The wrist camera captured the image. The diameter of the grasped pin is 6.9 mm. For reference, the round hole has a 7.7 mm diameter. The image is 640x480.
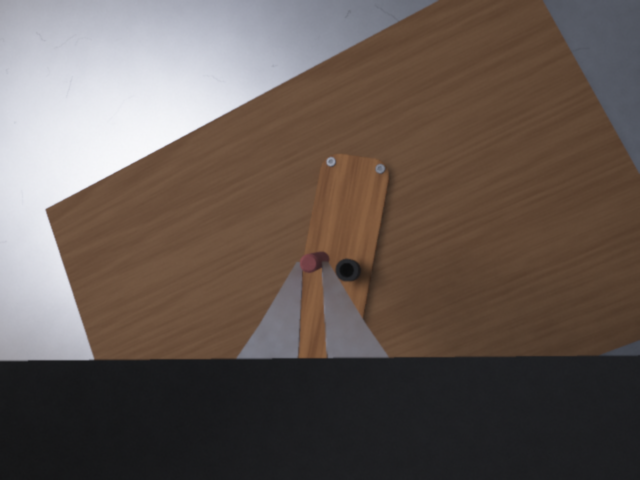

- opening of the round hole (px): (346, 270)
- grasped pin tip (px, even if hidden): (321, 259)
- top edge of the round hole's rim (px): (346, 262)
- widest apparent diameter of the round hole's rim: 15 px
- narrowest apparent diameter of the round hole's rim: 14 px
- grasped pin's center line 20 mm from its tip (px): (315, 261)
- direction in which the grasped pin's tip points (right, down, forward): [0.13, 0.00, 0.99]
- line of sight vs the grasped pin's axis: 8 degrees
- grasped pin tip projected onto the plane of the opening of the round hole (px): (338, 261)
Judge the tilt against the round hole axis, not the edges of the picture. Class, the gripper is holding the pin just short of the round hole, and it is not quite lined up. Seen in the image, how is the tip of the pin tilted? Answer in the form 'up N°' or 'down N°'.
up 5°
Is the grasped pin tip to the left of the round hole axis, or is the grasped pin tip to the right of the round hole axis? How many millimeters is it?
left, 4.2 mm
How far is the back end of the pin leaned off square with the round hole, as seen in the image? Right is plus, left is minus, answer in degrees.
5°
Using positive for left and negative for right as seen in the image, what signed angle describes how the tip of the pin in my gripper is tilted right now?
5°
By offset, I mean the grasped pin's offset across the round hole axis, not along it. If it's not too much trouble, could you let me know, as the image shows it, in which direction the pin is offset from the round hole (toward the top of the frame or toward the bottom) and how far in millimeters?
Toward the top of the frame, 4.3 mm
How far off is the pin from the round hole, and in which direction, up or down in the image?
4.3 mm up
